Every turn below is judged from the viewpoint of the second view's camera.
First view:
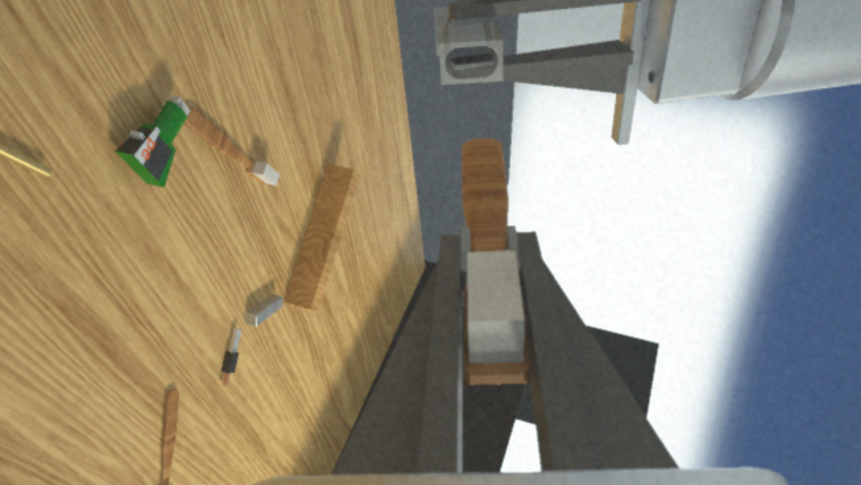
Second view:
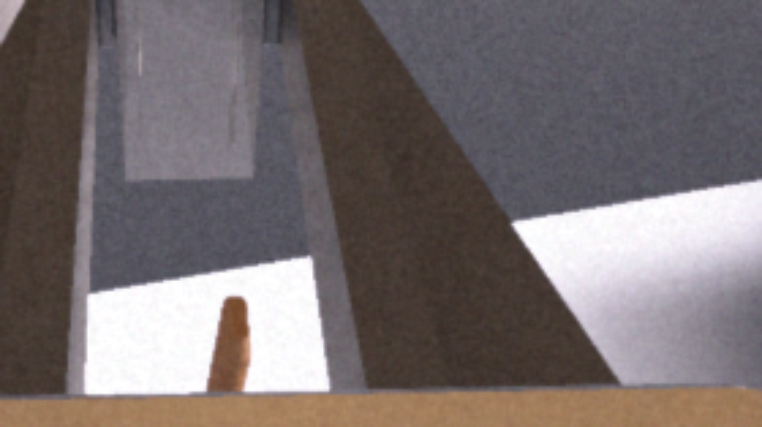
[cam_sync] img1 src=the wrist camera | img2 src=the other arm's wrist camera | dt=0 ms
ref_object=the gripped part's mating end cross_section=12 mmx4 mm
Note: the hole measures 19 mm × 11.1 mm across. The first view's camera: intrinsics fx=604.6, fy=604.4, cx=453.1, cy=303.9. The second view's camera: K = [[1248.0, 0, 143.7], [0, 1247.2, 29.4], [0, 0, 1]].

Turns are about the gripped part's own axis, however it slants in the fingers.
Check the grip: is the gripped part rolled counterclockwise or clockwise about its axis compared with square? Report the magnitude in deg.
0°
